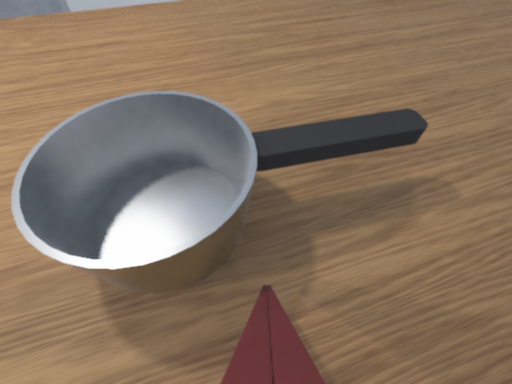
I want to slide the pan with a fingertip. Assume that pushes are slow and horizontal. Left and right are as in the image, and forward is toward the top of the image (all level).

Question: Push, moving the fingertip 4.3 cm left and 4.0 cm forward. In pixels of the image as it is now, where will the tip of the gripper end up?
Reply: [201, 229]

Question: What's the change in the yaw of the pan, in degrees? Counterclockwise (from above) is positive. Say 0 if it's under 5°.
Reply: 0

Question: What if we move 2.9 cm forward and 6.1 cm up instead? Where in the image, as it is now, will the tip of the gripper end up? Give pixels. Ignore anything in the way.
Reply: [271, 187]

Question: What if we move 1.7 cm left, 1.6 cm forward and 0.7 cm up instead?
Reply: [237, 259]

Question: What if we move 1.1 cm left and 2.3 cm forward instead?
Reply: [248, 253]

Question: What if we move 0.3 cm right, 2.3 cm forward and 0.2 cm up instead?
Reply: [269, 252]

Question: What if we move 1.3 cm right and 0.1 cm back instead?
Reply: [289, 291]
